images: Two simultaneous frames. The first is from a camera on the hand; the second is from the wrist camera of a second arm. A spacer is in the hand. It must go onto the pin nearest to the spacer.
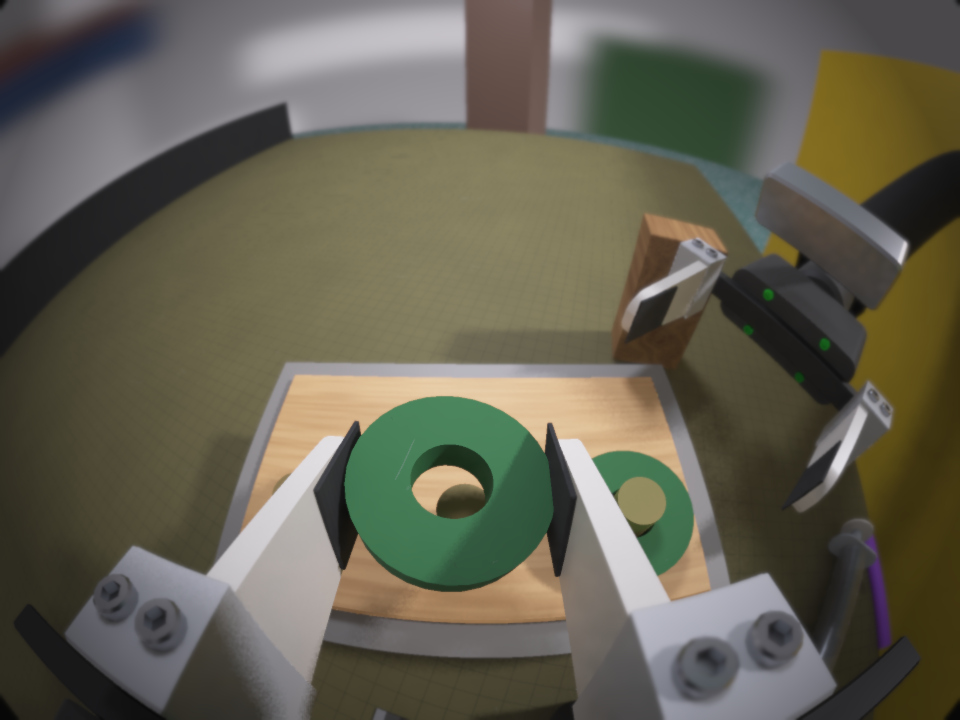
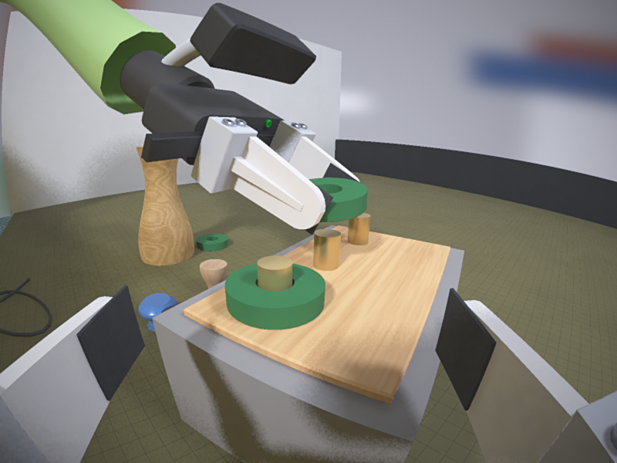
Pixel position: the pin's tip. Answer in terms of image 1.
(464, 508)
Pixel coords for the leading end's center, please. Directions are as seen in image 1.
(448, 498)
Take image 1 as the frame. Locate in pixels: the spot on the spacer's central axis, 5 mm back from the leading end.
(450, 488)
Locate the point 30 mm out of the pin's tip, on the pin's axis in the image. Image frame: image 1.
(457, 445)
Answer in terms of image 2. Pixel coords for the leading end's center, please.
(327, 206)
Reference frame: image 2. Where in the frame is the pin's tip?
(327, 233)
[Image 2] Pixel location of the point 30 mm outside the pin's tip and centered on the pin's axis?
(330, 171)
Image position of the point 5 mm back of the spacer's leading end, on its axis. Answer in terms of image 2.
(326, 196)
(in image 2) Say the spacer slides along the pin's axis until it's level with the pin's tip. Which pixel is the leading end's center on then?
(325, 230)
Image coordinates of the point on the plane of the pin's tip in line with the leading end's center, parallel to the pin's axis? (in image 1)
(452, 517)
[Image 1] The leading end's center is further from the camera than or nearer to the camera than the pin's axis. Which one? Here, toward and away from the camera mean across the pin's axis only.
Nearer
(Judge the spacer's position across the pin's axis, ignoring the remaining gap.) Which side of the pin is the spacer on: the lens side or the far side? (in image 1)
the lens side
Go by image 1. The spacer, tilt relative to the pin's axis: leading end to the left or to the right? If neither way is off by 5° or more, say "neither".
Left
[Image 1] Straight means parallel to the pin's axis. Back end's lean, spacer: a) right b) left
a
